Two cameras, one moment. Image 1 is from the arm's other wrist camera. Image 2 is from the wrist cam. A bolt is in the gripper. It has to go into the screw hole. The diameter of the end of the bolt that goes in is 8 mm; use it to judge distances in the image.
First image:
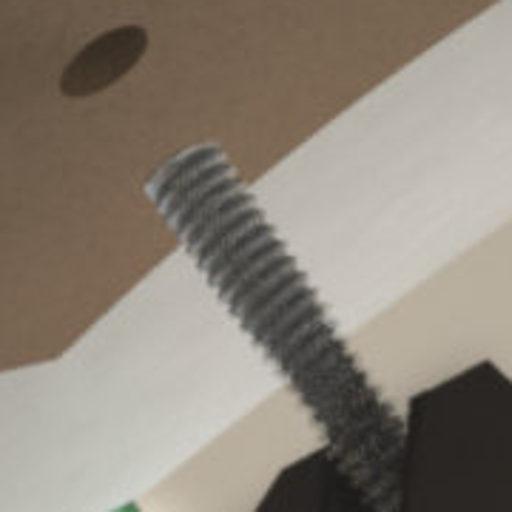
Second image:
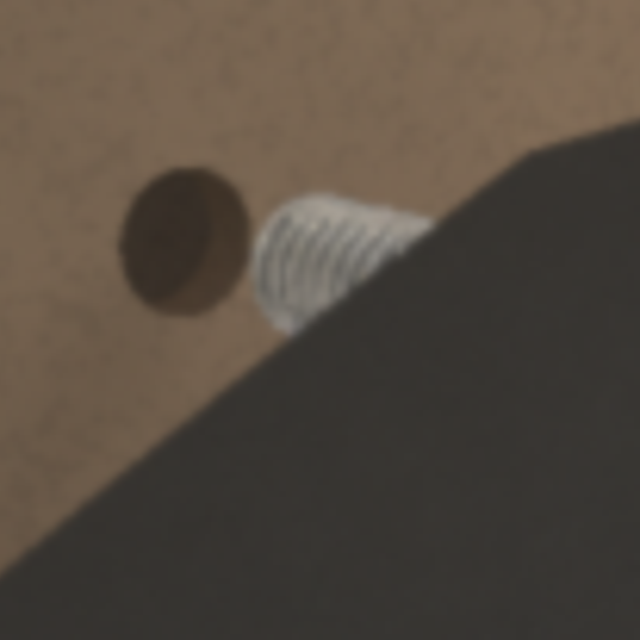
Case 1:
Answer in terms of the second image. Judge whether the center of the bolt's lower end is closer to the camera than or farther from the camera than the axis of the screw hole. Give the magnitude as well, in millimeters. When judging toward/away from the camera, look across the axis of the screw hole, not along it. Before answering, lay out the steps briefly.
The second image: tip at [305, 263], screw hole at [187, 242]
The first image: tip at [179, 164], screw hole at [104, 62]
Let g be the gap along the axis, d the offset away from the second image's camera, and s the offset downward in the second image
s ≈ -0.6 mm
In the second image it looks 6.8 mm out along the axis: 0.47 g + 0.88 d = 6.8
In the first image it looks 11.5 mm out along the axis: 0.87 g + 0.41 d - 0.25 s = 11.5
Solving: g = 12.6 mm, d = 1.0 mm
Final answer: Farther, 1.0 mm
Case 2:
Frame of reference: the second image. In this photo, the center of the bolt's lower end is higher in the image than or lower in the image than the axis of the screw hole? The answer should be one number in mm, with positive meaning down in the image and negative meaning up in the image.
-0.6
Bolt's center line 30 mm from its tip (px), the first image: [372, 443]
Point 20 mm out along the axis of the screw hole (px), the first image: [226, 226]
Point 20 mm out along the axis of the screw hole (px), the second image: [359, 287]
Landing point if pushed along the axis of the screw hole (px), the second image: [204, 237]
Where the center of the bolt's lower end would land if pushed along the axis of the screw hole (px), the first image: [107, 68]
